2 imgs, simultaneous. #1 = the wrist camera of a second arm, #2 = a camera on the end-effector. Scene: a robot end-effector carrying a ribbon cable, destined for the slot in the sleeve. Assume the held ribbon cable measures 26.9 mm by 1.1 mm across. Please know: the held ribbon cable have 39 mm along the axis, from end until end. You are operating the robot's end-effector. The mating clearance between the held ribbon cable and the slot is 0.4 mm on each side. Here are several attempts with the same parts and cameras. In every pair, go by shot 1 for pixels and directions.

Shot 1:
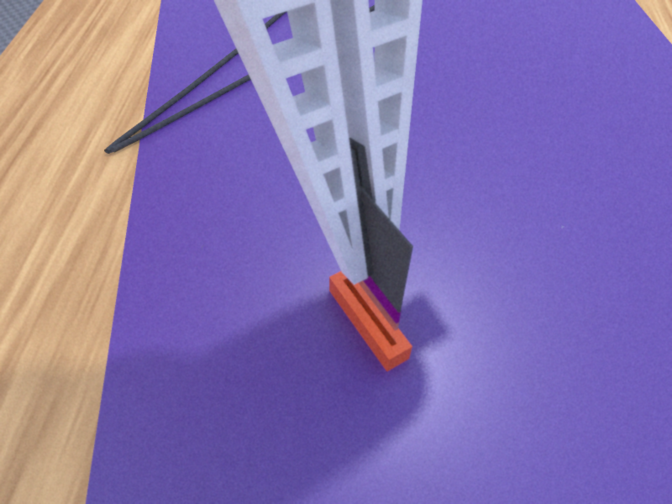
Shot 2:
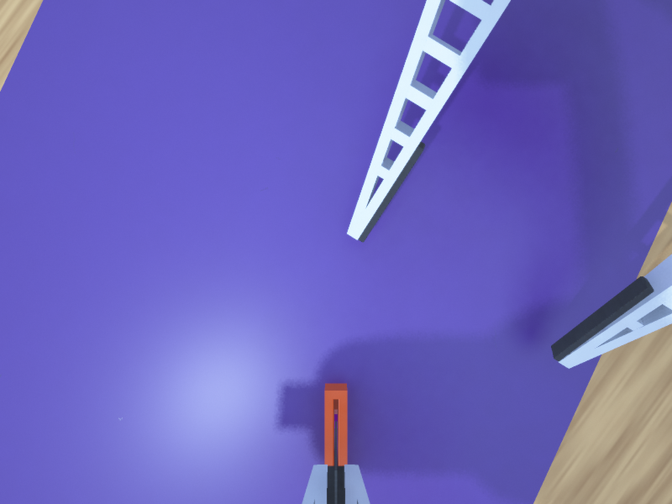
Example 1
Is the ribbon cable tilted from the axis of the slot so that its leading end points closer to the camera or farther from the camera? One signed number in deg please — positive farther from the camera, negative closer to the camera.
0
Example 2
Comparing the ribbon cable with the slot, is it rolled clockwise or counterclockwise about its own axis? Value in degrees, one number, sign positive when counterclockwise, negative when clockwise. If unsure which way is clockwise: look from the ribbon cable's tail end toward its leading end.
0
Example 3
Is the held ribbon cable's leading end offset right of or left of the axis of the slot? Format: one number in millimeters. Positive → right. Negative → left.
0.0
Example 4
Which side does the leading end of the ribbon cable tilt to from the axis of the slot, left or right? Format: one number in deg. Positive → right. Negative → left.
0

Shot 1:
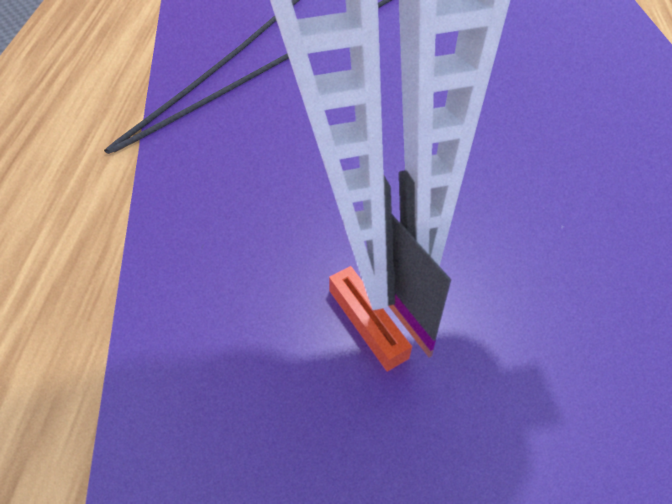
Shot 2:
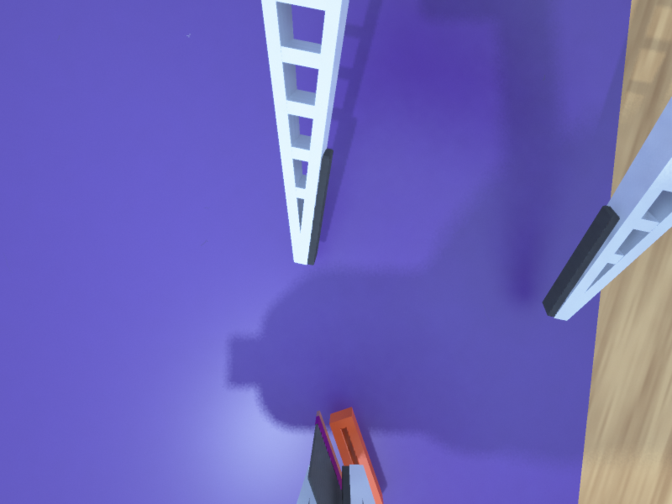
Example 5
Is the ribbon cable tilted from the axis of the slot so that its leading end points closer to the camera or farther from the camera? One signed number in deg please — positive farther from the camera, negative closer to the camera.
0
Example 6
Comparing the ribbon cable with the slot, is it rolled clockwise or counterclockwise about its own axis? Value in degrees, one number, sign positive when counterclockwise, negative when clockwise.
0
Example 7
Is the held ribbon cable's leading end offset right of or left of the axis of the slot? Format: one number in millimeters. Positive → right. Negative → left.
10.9
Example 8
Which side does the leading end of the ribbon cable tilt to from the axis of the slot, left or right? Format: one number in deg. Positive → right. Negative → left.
1

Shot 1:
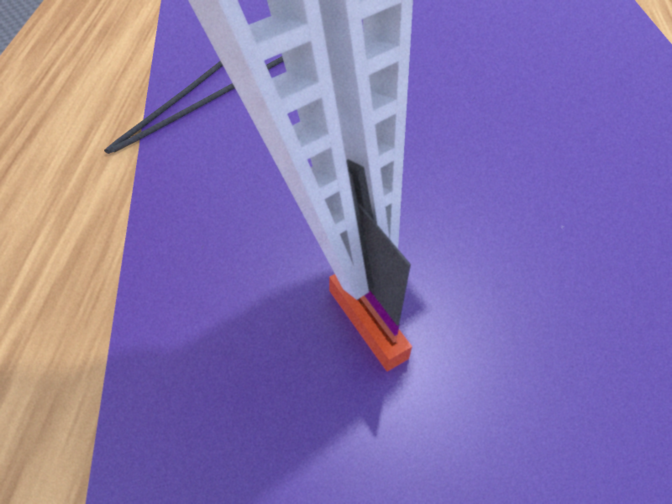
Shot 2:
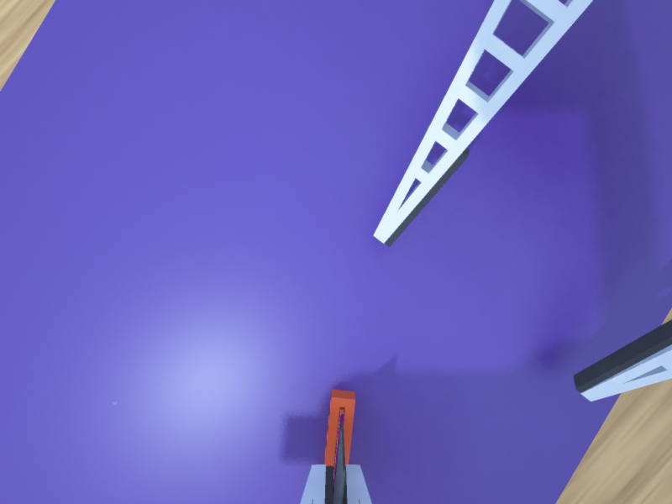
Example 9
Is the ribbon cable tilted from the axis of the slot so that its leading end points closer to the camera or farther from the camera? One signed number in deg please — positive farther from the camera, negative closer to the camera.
0
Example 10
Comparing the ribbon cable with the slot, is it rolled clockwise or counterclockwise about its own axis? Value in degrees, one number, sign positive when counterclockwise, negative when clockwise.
0
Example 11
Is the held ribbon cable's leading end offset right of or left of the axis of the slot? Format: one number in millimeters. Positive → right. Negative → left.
0.3
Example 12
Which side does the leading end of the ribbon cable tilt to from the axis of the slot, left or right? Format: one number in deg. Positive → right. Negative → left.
0
